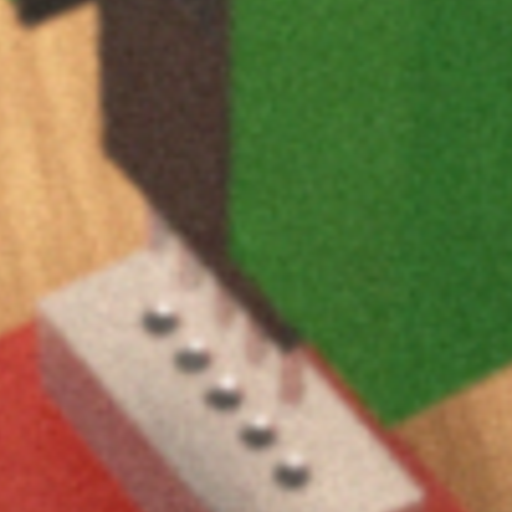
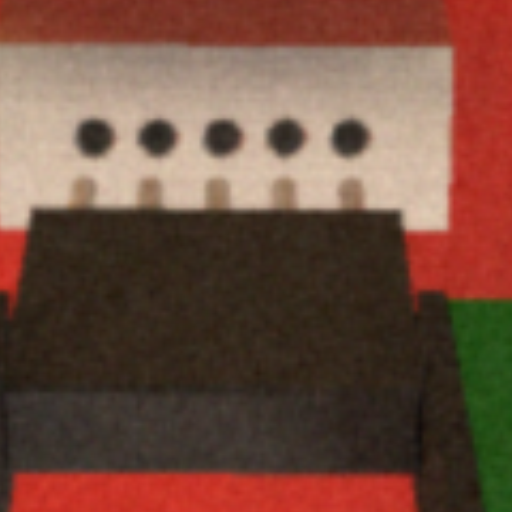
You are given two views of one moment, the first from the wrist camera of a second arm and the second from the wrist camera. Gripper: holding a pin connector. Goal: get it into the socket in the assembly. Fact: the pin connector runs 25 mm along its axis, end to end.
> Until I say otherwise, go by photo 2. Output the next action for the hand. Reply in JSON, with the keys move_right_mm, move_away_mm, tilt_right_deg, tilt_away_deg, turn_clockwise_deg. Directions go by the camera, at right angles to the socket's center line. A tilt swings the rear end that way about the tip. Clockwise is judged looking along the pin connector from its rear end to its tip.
{"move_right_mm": 0.2, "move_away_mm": 0.0, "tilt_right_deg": 0, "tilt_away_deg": 0, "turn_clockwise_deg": 0}
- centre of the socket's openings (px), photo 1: (225, 396)
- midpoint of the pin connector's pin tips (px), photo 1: (223, 320)
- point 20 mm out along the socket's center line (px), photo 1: (226, 154)
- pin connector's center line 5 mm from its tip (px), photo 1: (223, 260)
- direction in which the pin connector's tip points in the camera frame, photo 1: [-0.01, 0.58, 0.81]
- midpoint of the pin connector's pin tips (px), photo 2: (217, 188)
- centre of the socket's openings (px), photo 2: (222, 138)
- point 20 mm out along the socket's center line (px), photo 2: (221, 309)
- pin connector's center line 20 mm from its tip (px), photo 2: (213, 377)
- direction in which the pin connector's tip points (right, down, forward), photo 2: [0.01, -0.33, 0.94]
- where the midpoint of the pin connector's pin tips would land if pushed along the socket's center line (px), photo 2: (218, 138)
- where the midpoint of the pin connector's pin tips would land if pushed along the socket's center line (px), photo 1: (223, 393)
